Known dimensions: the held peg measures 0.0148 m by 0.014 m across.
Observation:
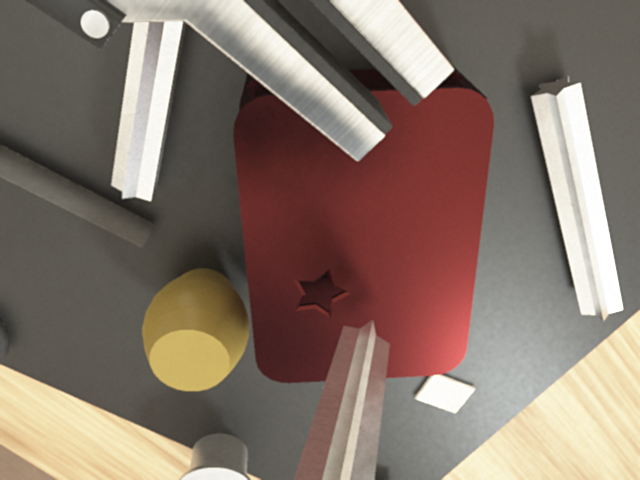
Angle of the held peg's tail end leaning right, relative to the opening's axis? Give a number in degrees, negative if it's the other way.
-10
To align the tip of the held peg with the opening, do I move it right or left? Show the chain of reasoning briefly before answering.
Tip at (363, 341), opening at (320, 294)
Gap along the axis ≈ 11.2 mm
Pushed straight in, it lands at (360, 319)
Its miss has a component of 36.3 px right
Scale that way ≈ 3.19 px/mm
Offset = 36.3 / 3.19 = 11.4 mm
=> left
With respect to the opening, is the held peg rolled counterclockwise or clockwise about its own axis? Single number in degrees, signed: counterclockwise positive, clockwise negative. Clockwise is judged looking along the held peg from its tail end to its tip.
-2
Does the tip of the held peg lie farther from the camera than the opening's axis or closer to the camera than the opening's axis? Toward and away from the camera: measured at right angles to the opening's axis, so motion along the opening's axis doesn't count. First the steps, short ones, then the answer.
Tip at (363, 341), opening at (320, 294)
Gap along the axis ≈ 11.2 mm
Pushed straight in, it lands at (360, 319)
Its miss has a component of 29.8 px farther from the camera
Scale that way ≈ 2.6 px/mm
Offset = 29.8 / 2.6 = 11.5 mm
=> farther
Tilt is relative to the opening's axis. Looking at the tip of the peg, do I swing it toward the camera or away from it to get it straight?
Toward
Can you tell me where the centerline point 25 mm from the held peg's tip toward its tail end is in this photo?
(355, 378)
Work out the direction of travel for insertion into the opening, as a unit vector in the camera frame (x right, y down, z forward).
[-0.05, -0.49, 0.87]
